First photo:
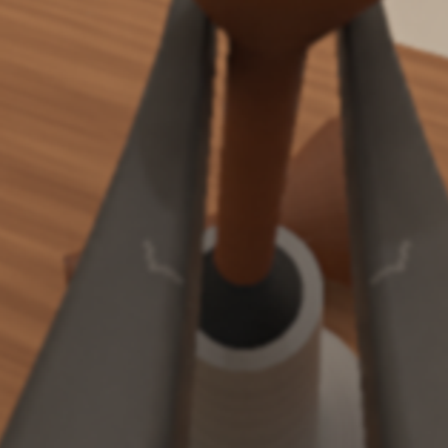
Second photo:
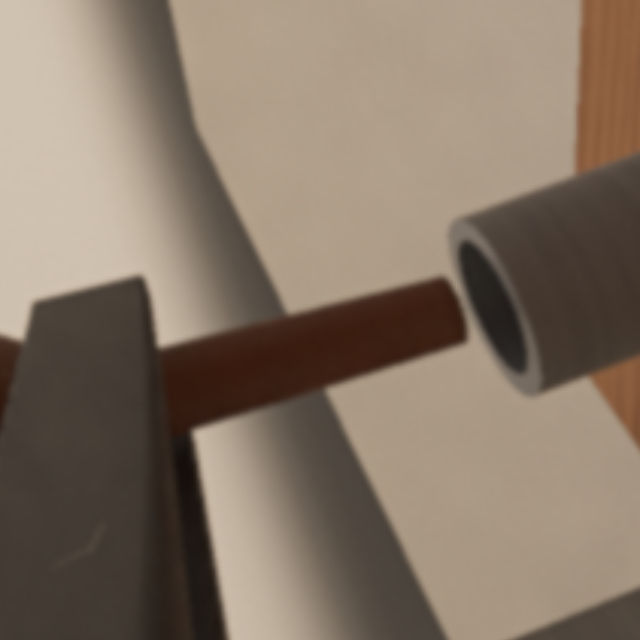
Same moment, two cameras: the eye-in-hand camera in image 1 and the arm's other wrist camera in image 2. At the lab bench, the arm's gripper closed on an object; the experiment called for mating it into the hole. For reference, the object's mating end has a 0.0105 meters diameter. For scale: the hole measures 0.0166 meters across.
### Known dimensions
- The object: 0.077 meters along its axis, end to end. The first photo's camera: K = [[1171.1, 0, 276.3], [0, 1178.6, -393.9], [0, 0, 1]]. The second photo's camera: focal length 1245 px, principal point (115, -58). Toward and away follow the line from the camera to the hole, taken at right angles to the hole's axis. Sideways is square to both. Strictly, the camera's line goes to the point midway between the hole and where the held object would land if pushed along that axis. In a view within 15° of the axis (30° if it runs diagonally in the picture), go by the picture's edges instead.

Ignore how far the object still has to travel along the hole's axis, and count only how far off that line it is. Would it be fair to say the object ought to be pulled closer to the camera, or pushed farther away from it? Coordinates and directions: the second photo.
pulled
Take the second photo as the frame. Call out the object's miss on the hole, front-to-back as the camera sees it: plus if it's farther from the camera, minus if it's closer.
+2 mm
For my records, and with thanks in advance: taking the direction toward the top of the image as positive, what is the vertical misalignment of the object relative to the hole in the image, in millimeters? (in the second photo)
+1 mm
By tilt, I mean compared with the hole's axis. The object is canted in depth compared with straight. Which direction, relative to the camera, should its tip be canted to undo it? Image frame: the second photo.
Toward the camera
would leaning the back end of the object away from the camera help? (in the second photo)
yes
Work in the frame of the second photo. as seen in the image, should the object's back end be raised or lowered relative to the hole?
it should be lowered.
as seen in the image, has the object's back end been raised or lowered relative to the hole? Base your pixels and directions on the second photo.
it's been raised.
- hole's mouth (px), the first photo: (245, 290)
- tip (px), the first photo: (243, 256)
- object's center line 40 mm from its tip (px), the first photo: (267, 52)
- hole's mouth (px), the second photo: (491, 306)
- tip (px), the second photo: (452, 309)
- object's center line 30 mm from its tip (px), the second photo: (219, 376)
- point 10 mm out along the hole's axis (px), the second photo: (416, 334)
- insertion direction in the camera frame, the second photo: [0.94, -0.31, 0.11]
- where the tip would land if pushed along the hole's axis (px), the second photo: (482, 298)
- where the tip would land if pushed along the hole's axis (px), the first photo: (244, 274)
